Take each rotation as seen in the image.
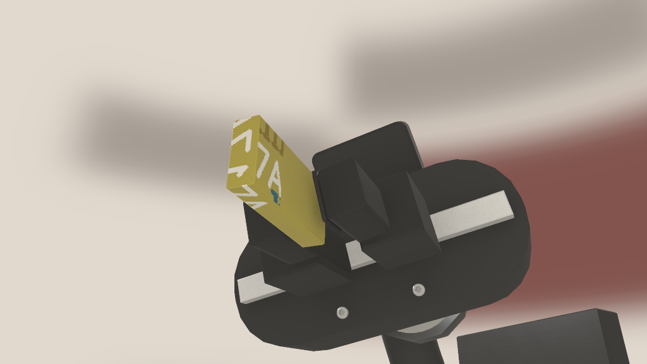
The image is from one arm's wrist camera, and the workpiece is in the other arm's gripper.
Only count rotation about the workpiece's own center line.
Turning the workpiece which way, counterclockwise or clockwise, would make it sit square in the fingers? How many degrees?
Counterclockwise, 11°

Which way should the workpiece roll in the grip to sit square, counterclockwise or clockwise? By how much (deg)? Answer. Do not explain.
Counterclockwise, 11°
